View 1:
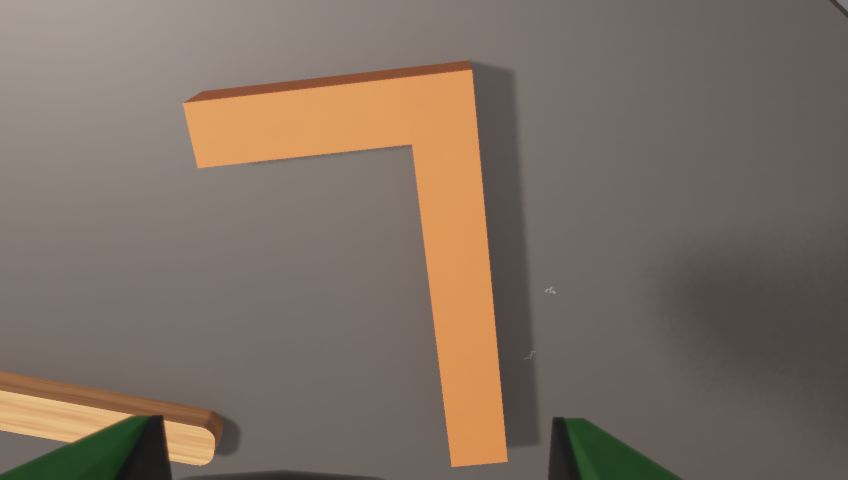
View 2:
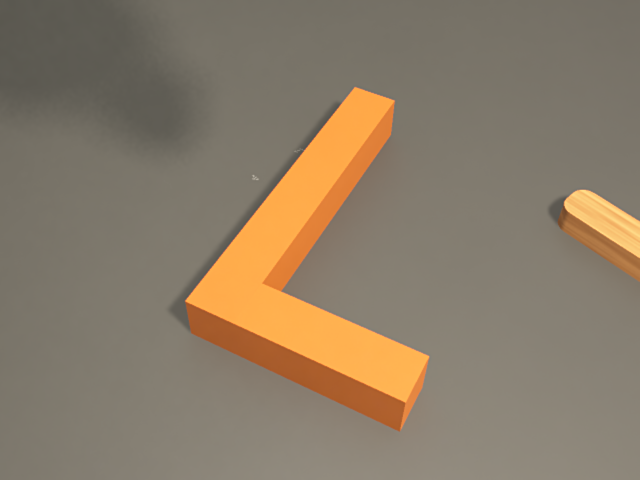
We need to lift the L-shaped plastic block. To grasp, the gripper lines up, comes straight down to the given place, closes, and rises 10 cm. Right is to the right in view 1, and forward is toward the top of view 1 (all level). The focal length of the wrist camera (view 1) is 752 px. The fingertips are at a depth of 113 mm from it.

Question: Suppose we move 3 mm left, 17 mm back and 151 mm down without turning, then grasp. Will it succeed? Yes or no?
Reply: No

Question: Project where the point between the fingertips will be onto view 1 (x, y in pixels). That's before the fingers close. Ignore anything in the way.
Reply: (388, 226)

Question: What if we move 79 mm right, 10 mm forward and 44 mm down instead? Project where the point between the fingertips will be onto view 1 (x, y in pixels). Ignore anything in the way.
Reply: (769, 282)

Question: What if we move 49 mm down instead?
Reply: (379, 314)

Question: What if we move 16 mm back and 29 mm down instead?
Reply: (374, 433)
